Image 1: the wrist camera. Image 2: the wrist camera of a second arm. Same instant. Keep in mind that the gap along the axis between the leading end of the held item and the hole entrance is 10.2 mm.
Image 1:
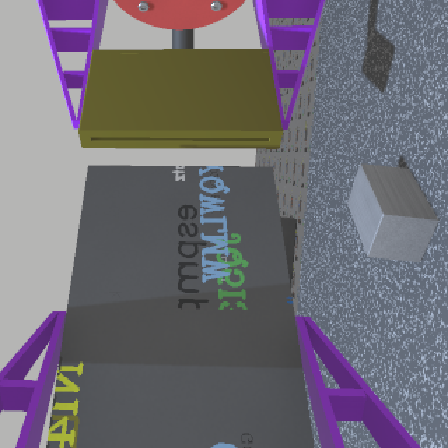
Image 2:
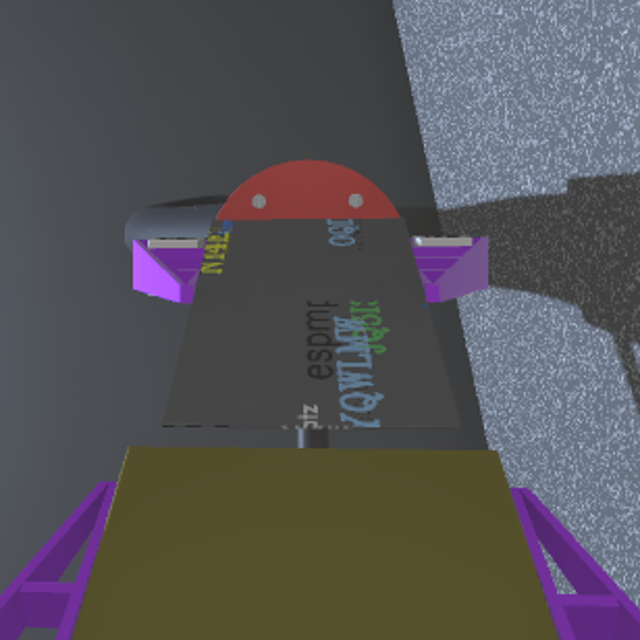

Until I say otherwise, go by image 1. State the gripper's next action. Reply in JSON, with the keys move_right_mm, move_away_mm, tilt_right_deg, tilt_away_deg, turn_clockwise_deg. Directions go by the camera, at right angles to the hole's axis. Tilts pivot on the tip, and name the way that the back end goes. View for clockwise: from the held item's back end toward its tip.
{"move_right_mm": 0.0, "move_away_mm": 0.0, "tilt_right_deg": 0, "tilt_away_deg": 0, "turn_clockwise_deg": 0}
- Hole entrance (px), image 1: (179, 139)
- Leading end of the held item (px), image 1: (179, 166)
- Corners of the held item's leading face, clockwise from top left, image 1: (92, 165), (267, 166), (267, 168), (93, 166)
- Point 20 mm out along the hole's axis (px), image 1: (179, 194)
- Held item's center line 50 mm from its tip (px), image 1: (179, 342)
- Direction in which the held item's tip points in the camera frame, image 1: [0.04, -0.74, 0.67]
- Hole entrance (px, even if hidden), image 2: (310, 468)
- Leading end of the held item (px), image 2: (309, 427)
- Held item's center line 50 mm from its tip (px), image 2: (308, 285)
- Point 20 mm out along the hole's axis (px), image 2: (309, 392)
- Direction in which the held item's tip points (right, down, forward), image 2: [-0.06, 0.41, -0.91]
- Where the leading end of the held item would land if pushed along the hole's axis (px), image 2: (310, 468)
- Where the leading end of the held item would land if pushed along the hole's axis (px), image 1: (179, 139)
